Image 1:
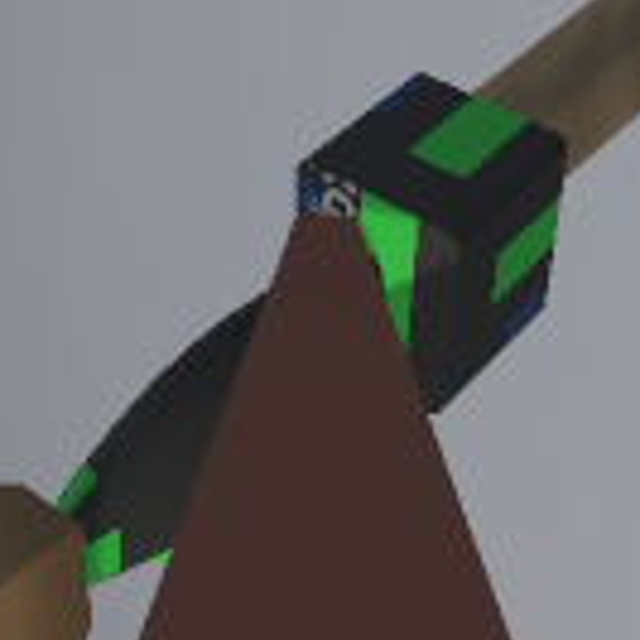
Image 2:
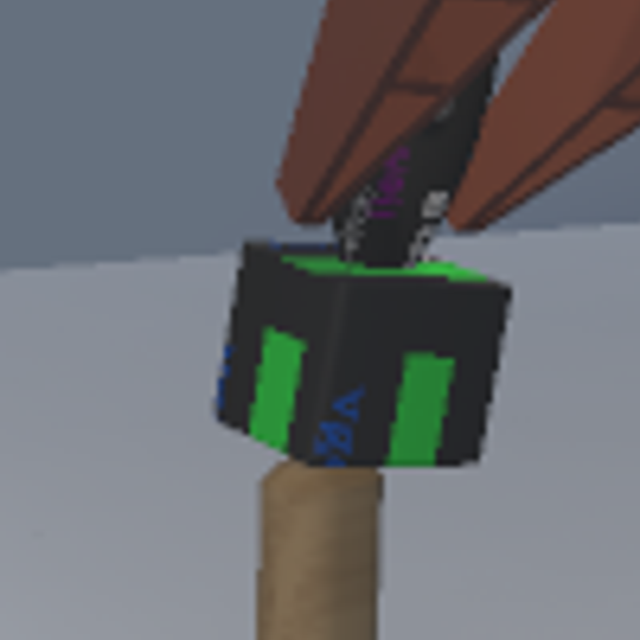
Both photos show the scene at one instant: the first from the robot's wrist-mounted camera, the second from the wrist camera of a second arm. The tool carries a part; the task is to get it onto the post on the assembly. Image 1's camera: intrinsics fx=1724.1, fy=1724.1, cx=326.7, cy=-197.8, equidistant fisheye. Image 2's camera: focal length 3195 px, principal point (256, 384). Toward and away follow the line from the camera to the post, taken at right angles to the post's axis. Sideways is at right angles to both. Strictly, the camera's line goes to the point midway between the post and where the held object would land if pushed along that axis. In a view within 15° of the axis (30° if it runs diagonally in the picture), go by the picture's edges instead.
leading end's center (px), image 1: (482, 192)
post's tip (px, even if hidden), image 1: (474, 172)
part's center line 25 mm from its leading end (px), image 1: (306, 348)
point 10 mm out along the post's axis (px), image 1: (400, 231)
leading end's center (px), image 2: (346, 442)
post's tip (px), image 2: (322, 460)
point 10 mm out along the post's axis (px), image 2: (326, 352)
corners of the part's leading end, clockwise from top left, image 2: (207, 417), (378, 417), (484, 466), (310, 468)
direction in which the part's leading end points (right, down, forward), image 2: [-0.17, 0.96, 0.21]
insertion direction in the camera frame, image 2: [-0.03, 0.98, 0.19]
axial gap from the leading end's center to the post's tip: 2 mm
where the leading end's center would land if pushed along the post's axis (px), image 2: (345, 464)
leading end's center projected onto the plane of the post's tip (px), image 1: (497, 180)
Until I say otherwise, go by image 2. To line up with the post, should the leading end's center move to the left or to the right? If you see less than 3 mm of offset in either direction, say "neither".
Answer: neither
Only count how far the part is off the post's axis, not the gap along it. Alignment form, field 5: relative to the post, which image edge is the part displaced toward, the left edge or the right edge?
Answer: Right edge
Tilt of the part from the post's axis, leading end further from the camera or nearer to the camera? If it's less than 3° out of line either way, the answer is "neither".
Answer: neither
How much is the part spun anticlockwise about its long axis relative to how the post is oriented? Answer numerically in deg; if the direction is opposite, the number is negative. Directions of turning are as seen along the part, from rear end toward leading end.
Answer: -13
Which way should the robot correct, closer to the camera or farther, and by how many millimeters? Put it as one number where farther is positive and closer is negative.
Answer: +2 mm
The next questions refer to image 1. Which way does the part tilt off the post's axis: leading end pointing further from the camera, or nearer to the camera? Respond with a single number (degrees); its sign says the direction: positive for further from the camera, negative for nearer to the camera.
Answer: 8
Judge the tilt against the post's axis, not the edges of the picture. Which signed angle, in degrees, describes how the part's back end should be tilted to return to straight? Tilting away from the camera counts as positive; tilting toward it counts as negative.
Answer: +8°
